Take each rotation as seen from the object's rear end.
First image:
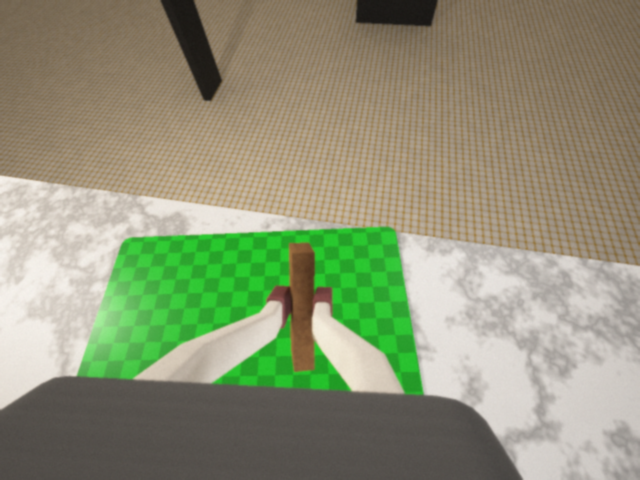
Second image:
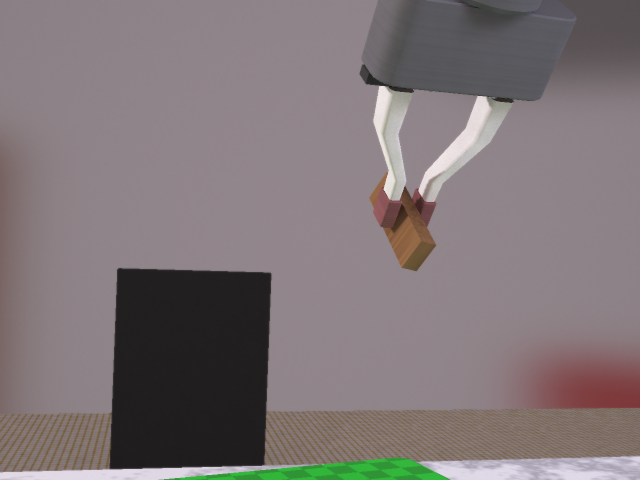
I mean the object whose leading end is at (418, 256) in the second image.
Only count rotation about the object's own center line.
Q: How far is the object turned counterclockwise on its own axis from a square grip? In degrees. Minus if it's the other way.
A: 14.0
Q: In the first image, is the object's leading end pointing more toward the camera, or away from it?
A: away
